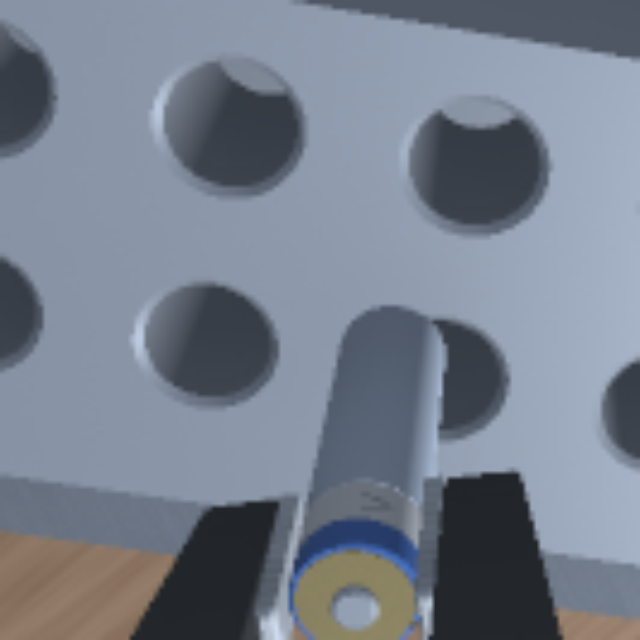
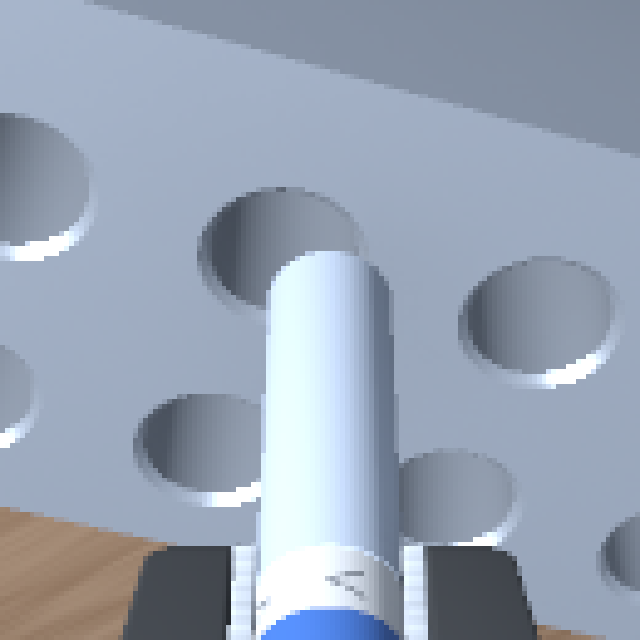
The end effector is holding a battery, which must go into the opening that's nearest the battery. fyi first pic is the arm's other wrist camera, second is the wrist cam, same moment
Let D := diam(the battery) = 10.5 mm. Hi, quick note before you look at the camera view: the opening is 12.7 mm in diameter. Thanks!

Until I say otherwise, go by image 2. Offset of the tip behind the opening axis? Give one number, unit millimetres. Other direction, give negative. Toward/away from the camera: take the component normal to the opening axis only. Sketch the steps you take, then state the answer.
Image 2: tip at [329, 297], opening at [283, 259]
Image 1: tip at [392, 351], opening at [437, 380]
Let g be the gap along the axis, d the offset away from image 2's camera, and s the offset to the right in image 2
s ≈ 4.0 mm
In image 2 it looks 3.1 mm out along the axis: 0.6 g + 0.8 d - 0.02 s = 3.1
In image 1 it looks -2.5 mm out along the axis: 0.46 g - 0.87 d + 0.19 s = -2.5
Solving: g = 0.2 mm, d = 3.8 mm
So: 3.8
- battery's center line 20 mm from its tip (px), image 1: [378, 449]
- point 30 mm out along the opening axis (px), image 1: [423, 540]
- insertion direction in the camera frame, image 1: [-0.02, -0.43, 0.90]
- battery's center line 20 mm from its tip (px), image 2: [329, 457]
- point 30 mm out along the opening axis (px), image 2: [274, 511]
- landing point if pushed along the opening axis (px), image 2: [329, 296]
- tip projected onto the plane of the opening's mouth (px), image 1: [393, 350]
